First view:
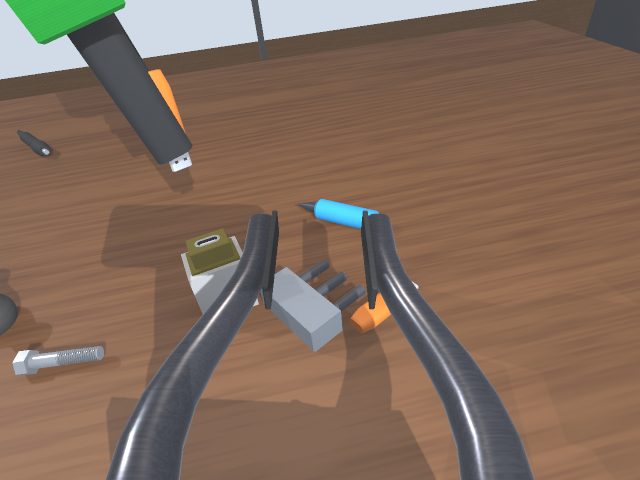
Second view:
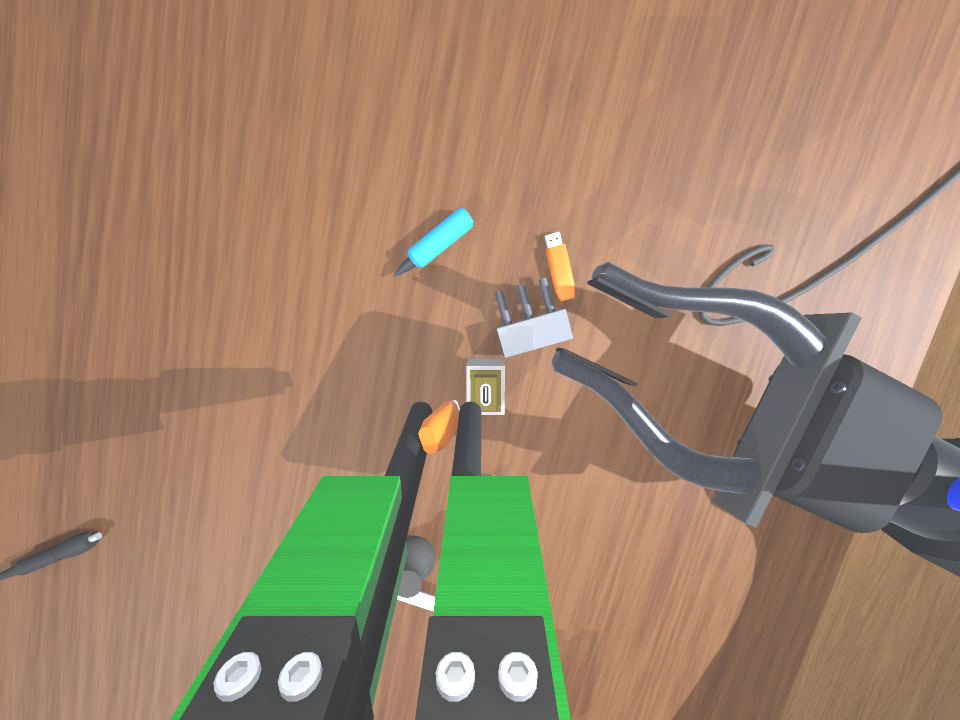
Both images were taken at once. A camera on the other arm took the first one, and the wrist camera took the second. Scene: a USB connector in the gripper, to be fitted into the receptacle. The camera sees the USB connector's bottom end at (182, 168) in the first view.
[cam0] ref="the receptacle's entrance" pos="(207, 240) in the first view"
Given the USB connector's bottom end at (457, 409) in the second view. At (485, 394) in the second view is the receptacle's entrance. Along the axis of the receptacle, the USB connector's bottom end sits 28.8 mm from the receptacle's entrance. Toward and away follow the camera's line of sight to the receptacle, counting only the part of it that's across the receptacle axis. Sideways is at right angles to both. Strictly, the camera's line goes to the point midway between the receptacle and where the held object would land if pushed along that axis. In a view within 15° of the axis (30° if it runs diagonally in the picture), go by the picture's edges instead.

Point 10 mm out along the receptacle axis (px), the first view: (200, 221)
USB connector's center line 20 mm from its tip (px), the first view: (164, 116)
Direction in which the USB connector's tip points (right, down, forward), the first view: [0.16, 0.85, 0.51]
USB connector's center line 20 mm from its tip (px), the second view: (442, 425)
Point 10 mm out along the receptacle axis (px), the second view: (485, 399)
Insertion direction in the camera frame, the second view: [0.00, -0.14, 0.99]
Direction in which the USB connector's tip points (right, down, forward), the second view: [0.17, -0.14, 0.98]
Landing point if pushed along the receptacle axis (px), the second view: (461, 393)
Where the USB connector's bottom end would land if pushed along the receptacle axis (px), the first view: (202, 226)
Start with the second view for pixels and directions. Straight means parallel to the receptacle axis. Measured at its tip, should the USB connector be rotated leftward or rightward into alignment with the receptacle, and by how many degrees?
Leftward, 10°
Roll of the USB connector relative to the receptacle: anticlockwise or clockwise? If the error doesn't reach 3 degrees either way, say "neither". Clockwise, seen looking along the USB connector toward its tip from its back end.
Anticlockwise
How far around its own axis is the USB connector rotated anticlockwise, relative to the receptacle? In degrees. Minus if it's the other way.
19
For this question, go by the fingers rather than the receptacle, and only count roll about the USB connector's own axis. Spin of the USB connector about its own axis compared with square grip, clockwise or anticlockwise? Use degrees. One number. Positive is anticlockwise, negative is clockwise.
19
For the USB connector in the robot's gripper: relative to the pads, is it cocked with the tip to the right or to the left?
Right
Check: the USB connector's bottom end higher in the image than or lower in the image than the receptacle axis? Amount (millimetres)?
0.5 mm higher
